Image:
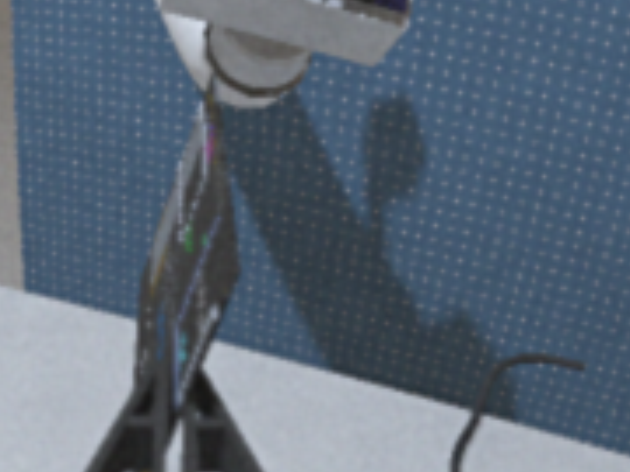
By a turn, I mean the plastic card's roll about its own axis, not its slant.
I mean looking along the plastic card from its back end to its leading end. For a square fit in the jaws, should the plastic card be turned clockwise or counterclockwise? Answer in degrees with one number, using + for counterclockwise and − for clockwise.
15
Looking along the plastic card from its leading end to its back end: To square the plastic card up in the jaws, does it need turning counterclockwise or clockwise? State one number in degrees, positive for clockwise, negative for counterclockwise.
15
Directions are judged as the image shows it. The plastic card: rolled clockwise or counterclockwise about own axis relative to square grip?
Clockwise
